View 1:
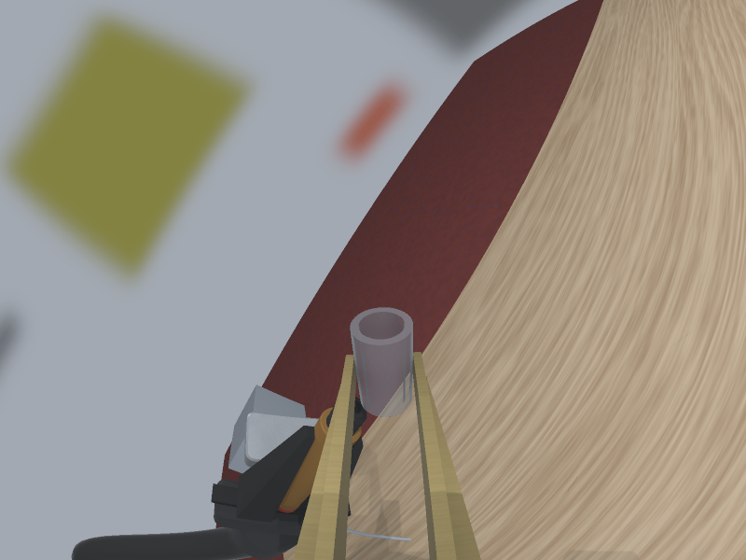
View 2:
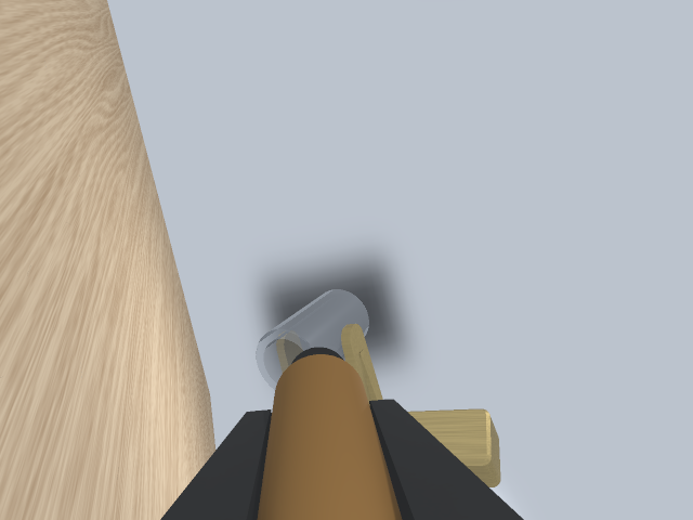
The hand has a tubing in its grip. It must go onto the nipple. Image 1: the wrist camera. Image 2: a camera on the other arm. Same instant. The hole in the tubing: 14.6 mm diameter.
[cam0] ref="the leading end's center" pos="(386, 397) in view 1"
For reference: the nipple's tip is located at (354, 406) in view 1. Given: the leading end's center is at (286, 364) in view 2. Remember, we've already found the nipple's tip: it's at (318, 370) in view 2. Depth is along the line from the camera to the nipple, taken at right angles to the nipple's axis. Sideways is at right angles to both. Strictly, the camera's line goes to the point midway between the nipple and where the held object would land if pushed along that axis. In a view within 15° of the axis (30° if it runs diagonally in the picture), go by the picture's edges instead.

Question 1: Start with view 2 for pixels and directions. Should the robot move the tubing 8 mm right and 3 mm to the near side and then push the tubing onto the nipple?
No. Tilt the tubing's tail end 29° left and 7° to the far side, pivoting on its leading end. Then make that move, and push it straight on.
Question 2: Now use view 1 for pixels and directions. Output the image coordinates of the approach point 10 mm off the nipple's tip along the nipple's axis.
(364, 391)
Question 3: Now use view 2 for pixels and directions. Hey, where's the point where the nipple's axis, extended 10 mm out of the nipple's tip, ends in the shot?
(316, 354)
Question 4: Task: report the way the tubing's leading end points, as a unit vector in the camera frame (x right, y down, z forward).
[-0.42, 0.24, -0.87]
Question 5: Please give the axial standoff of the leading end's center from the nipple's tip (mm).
11
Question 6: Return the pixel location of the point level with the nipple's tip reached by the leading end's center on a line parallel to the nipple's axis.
(284, 382)
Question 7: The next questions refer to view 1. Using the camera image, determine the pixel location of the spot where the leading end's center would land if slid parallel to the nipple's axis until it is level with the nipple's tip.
(373, 413)
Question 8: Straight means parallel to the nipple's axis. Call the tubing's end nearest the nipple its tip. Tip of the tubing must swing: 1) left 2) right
1
